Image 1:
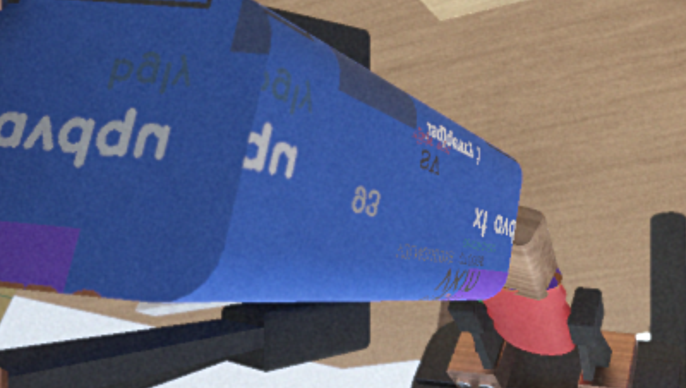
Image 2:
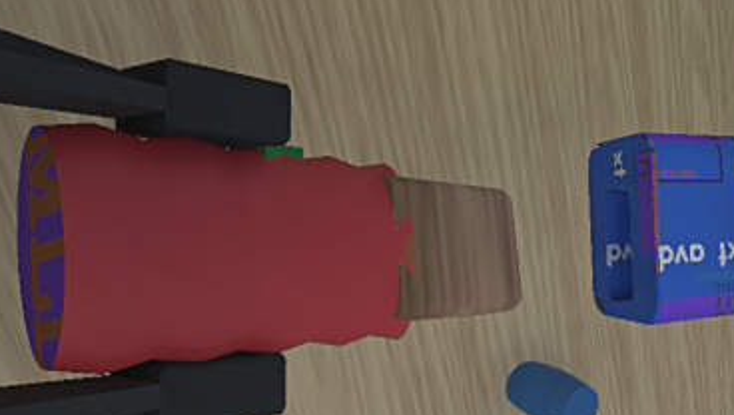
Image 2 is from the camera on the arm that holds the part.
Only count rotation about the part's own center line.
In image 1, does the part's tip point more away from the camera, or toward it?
Toward
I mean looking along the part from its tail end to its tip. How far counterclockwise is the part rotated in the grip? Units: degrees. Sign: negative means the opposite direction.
9
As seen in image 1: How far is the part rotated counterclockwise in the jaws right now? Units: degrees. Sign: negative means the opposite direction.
-9
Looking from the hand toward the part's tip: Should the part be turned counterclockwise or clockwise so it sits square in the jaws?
Clockwise
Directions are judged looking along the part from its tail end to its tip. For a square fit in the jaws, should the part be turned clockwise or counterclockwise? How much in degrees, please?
9 degrees clockwise
